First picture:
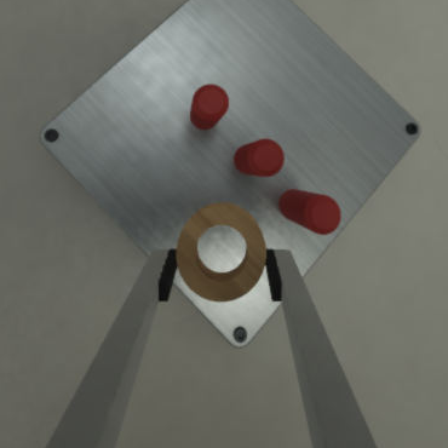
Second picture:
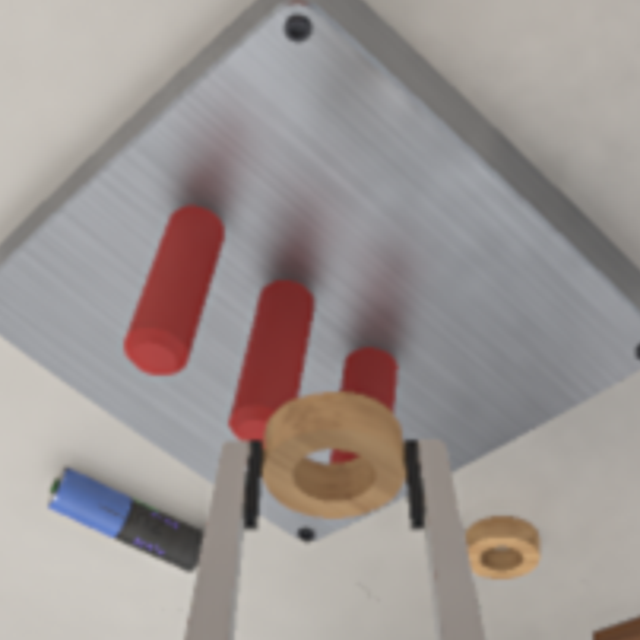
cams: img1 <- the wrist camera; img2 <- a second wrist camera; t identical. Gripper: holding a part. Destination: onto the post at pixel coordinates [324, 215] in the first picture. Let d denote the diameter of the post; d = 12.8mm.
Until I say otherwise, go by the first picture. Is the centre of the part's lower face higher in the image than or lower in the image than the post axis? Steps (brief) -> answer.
Leading end at (221, 246), post at (324, 215)
Gap along the axis ≈ 19.2 mm
Pushed straight on, it lands at (216, 234)
Its miss has a component of 17.7 px toward the bottom of the picture
Scale that way ≈ 3.25 px/mm
Offset = 17.7 / 3.25 = 5.4 mm
=> Lower
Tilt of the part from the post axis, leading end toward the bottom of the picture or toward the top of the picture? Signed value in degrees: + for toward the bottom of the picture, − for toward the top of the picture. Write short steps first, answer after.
Leading end at (221, 246)
10 mm back along its center line: (221, 254)
If it were straight, that would be at (225, 253)
The difference has a component of 0.8 px toward the bottom of the picture
At about 4.28 px/mm, that's 0.8 / 4.28 = 0.2 mm
Its back end leans asin(0.2 / 10) = 1° that way, so its leading end points toward the top of the picture
=> -1
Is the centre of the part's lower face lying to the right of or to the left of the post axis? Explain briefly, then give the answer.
Leading end at (221, 246), post at (324, 215)
Gap along the axis ≈ 19.2 mm
Pushed straight on, it lands at (216, 234)
Its miss has a component of 109.0 px left
Scale that way ≈ 3.01 px/mm
Offset = 109.0 / 3.01 = 36.2 mm
=> Left
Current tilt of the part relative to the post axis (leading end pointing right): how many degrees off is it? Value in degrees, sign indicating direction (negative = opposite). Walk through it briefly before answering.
Leading end at (221, 246)
10 mm back along its center line: (221, 254)
If it were straight, that would be at (225, 253)
The difference has a component of 4.6 px left
At about 3.97 px/mm, that's 4.6 / 3.97 = 1.2 mm
Its back end leans asin(1.2 / 10) = 7° that way, so its leading end points right
=> 7
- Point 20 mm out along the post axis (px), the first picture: (348, 223)
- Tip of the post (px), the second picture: (153, 359)
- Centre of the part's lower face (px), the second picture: (333, 437)
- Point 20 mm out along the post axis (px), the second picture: (127, 440)
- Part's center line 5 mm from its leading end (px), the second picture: (333, 460)
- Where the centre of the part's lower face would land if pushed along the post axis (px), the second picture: (345, 356)
